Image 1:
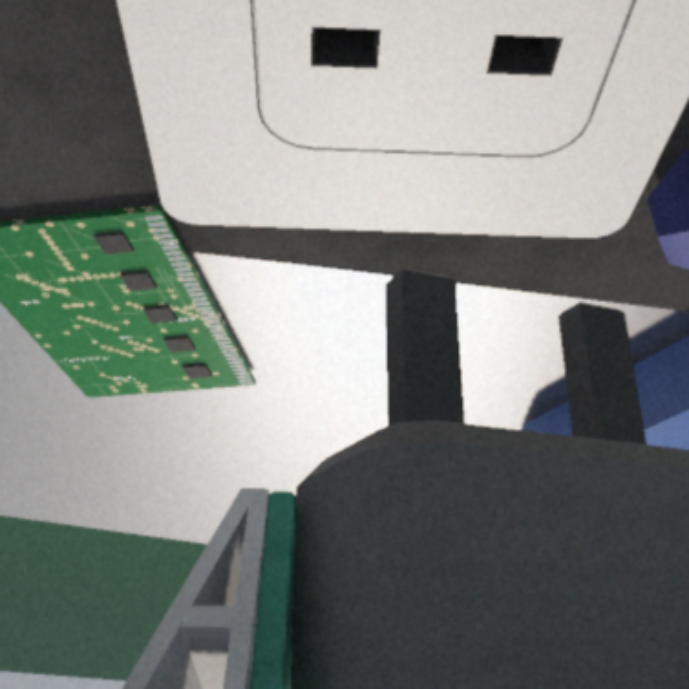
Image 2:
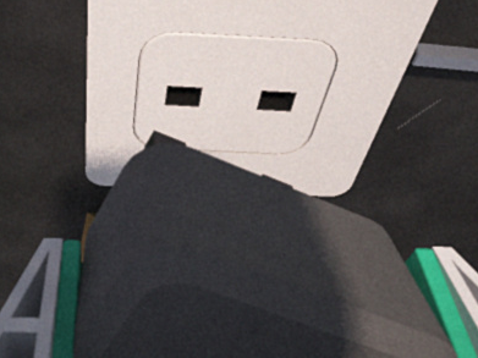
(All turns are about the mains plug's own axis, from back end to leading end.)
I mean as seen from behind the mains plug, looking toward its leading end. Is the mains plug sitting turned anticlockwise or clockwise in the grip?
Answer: Clockwise
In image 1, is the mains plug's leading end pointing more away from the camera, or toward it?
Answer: Away
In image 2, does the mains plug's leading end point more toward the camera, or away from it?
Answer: Away
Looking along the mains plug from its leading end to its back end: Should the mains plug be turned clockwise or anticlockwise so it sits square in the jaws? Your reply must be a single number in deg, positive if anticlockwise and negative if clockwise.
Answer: -23
